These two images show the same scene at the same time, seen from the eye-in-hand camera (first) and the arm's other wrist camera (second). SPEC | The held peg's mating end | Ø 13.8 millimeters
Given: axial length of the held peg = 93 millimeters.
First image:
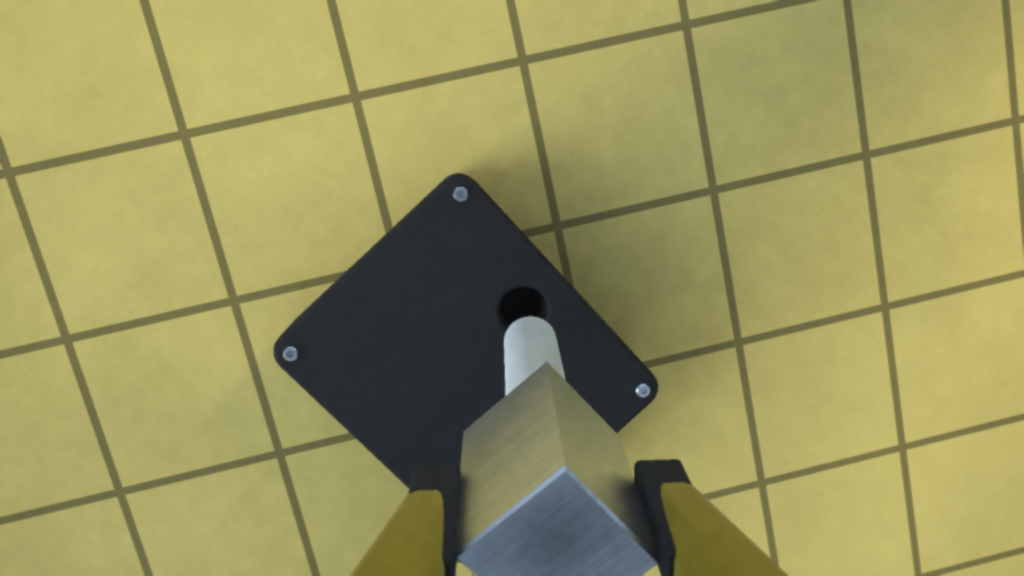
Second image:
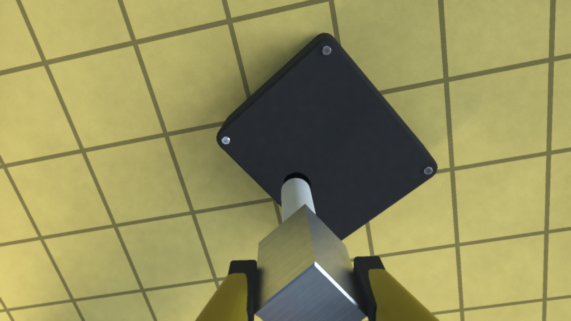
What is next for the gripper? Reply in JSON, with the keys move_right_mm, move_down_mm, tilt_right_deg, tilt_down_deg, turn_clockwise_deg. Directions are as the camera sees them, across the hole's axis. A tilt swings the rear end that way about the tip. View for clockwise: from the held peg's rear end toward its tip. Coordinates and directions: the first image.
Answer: {"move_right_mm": 0.0, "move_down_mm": -4.5, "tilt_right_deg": 4, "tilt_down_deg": -6, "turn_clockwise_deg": 0}
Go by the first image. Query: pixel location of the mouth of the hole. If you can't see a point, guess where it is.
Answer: x=523, y=311
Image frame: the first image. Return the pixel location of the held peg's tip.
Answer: x=529, y=339
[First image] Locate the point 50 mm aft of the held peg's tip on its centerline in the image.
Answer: x=540, y=425
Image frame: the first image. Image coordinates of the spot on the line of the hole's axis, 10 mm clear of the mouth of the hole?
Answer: x=527, y=318
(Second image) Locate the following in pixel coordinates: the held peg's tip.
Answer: x=295, y=190
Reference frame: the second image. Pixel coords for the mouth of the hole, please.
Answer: x=296, y=185
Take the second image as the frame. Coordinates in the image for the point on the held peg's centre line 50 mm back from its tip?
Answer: x=301, y=239
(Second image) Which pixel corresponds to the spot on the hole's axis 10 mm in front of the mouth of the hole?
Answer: x=295, y=194
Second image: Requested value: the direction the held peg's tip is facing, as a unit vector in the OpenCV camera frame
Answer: [-0.02, -0.28, 0.96]
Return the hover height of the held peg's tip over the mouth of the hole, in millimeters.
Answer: 14.6 mm
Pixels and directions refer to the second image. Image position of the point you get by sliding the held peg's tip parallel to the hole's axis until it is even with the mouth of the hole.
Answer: x=296, y=177
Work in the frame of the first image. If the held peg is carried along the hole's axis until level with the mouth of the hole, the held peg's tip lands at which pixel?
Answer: x=523, y=326
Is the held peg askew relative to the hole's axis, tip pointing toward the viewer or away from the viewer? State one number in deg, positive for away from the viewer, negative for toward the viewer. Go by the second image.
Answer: 7
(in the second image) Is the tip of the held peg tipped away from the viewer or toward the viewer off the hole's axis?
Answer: Away
